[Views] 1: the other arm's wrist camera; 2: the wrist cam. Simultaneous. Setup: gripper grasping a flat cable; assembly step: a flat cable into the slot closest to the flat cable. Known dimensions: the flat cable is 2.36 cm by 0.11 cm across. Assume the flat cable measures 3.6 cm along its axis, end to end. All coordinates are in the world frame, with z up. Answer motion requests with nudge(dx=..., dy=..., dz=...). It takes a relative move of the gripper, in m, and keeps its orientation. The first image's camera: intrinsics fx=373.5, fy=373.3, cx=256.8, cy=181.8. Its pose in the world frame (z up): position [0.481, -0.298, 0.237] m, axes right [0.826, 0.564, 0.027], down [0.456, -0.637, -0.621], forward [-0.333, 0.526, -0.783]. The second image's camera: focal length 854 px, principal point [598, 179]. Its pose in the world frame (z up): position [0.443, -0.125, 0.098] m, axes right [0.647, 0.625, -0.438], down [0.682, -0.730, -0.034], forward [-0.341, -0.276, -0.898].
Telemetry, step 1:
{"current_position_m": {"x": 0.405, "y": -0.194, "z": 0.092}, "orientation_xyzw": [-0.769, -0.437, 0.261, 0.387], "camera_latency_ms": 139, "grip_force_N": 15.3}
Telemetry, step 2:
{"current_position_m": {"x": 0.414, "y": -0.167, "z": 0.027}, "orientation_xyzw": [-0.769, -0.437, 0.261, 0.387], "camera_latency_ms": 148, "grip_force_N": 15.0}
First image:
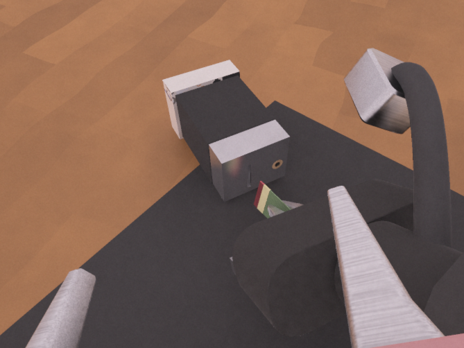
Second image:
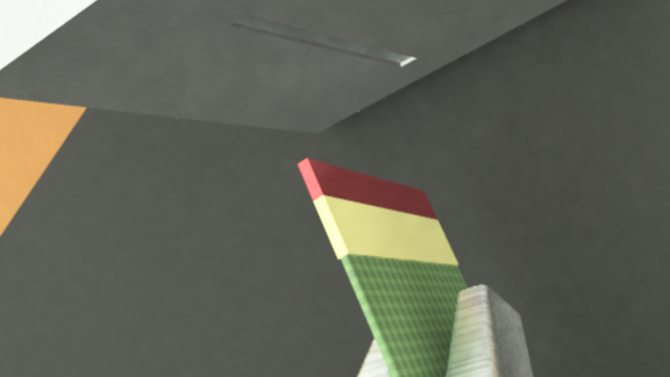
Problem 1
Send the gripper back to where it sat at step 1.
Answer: nudge(dx=-0.009, dy=-0.027, dz=0.065)
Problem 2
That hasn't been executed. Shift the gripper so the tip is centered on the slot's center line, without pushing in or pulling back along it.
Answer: nudge(dx=0.001, dy=0.002, dz=0.002)
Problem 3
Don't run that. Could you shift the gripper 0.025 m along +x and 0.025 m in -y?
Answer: nudge(dx=0.025, dy=-0.025, dz=0.000)
